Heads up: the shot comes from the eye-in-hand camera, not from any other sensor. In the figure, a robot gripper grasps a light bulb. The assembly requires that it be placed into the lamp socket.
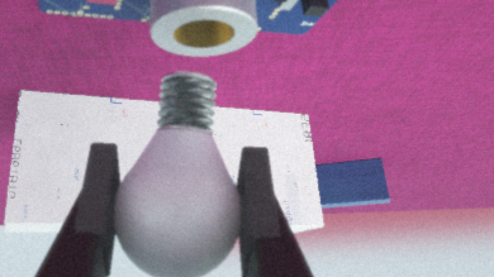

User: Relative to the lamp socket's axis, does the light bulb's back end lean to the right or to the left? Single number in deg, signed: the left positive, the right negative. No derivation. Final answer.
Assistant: 7

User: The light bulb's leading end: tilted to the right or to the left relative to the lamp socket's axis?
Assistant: Right

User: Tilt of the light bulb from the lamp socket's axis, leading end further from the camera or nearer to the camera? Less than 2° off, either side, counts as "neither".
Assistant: Nearer

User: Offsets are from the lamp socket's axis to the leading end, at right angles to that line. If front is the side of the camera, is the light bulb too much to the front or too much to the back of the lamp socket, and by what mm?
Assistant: Too much to the back, 7.1 mm.

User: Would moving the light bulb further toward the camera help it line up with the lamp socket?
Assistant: Yes
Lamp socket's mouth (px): [204, 34]
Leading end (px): [189, 80]
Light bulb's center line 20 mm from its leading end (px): [182, 162]
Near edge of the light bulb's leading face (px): [188, 71]
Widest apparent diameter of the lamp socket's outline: 62 px
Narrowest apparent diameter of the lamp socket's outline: 28 px
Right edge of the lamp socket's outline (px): [235, 33]
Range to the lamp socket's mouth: 12.2 cm
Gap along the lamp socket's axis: 8.8 mm
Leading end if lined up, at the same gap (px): [205, 68]
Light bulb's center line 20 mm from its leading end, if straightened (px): [192, 161]
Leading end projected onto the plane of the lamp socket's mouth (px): [188, 48]
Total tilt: 7°
